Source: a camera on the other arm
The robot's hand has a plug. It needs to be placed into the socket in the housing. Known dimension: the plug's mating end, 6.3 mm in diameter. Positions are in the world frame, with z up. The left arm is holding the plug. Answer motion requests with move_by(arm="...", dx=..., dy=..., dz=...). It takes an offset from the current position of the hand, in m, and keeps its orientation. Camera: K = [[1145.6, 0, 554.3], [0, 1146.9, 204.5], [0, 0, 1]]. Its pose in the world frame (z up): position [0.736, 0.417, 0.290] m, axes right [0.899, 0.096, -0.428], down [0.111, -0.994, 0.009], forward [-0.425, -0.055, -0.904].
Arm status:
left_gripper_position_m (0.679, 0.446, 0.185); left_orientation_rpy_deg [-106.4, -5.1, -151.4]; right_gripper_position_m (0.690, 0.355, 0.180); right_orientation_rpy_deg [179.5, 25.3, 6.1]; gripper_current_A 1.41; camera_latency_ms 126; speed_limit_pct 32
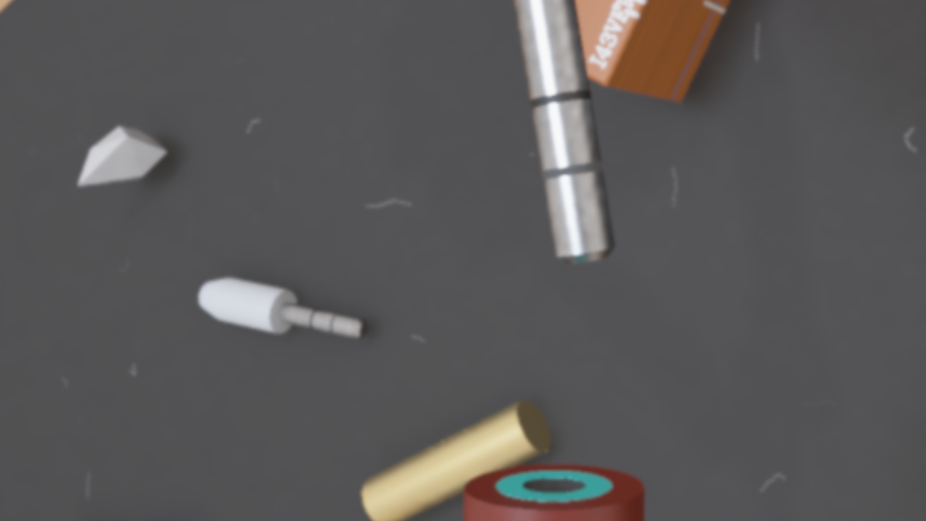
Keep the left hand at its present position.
move_by(arm="left", dx=0.000, dy=0.000, dz=0.000)
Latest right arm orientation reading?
[179.5, 25.3, 6.1]
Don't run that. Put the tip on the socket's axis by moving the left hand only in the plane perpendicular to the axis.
move_by(arm="left", dx=-0.003, dy=0.000, dz=0.001)
